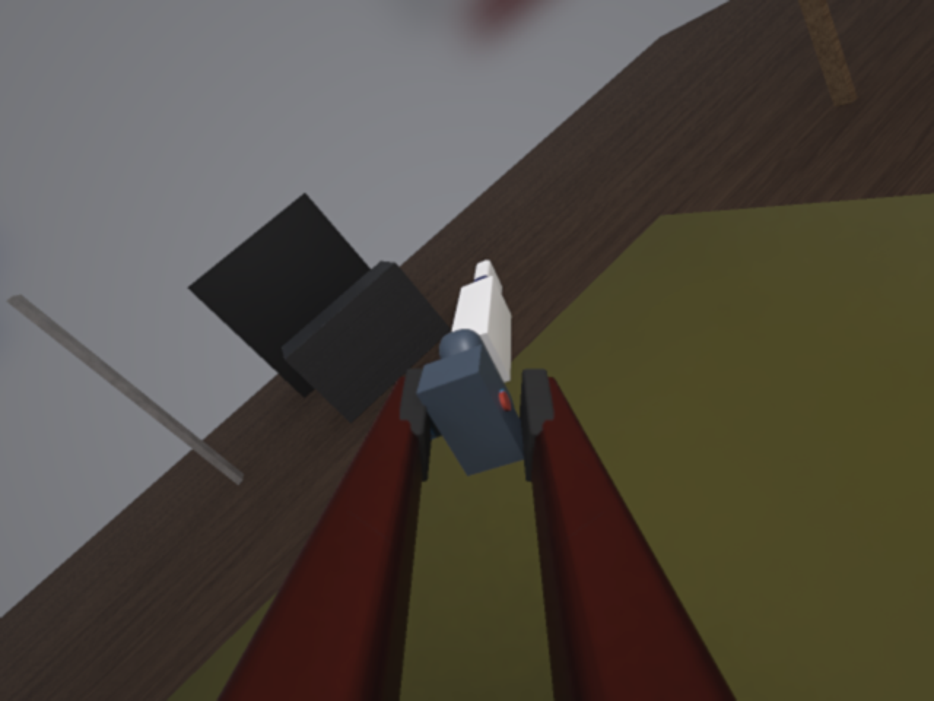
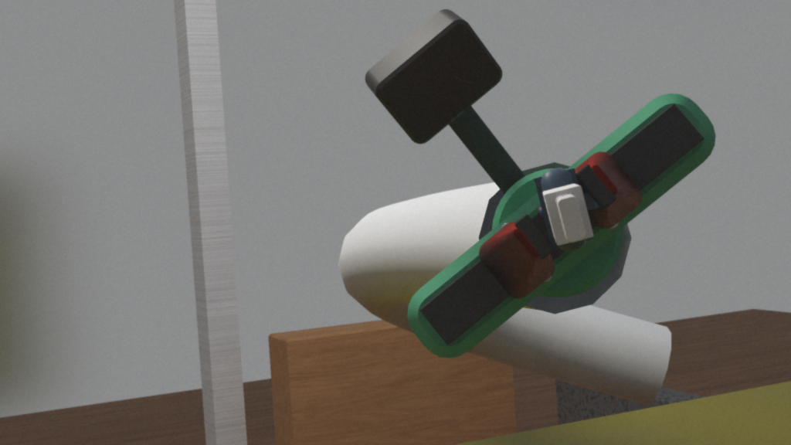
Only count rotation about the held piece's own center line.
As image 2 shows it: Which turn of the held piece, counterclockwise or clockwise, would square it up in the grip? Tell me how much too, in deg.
Counterclockwise, 25°
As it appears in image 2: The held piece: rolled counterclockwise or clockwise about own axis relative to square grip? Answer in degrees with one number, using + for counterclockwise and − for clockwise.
-25
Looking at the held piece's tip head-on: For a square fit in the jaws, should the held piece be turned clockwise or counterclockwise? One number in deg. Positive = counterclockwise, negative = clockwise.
+25
